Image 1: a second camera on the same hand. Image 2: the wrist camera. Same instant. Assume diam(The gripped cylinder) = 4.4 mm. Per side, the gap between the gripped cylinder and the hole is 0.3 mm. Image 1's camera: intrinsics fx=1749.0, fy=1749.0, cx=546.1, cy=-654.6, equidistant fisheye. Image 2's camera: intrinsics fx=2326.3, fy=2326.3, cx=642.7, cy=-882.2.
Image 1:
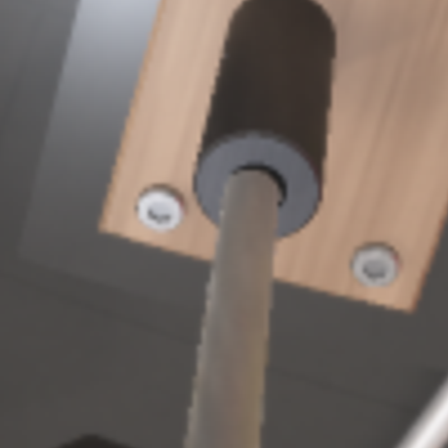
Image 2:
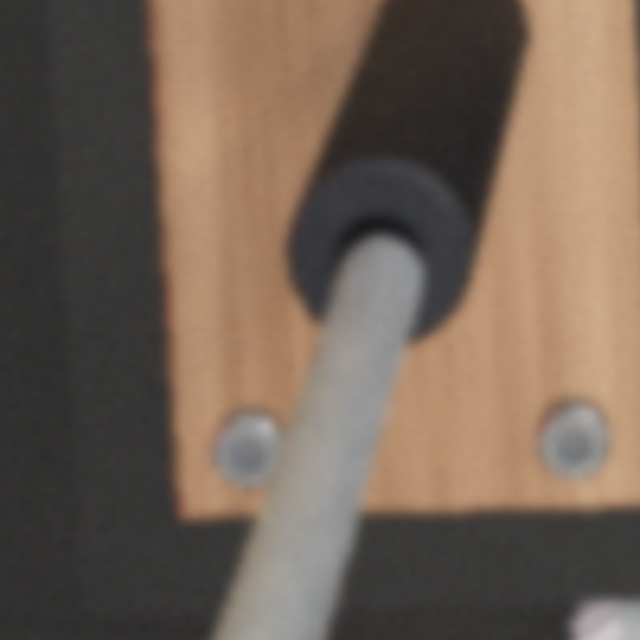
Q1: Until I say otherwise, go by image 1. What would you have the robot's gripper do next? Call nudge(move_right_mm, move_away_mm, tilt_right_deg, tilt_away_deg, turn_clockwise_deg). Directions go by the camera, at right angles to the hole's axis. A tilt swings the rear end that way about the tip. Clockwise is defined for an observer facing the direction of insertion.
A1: nudge(0.4, 0.4, -1, 3, 0)
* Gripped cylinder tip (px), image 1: (251, 193)
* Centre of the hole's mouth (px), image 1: (257, 189)
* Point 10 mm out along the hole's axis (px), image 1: (247, 251)
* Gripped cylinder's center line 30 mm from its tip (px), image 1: (228, 394)
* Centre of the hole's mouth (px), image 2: (378, 258)
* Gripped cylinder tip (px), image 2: (382, 277)
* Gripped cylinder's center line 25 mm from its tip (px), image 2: (282, 599)
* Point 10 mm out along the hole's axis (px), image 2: (346, 357)
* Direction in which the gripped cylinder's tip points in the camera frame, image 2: [0.06, -0.07, 1.00]
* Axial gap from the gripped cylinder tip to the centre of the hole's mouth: 1.5 mm
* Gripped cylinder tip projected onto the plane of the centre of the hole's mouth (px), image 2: (386, 263)
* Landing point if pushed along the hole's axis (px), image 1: (253, 184)
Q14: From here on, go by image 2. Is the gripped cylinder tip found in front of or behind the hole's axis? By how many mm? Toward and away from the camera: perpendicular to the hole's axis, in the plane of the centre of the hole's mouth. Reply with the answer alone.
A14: Behind, 0.1 mm
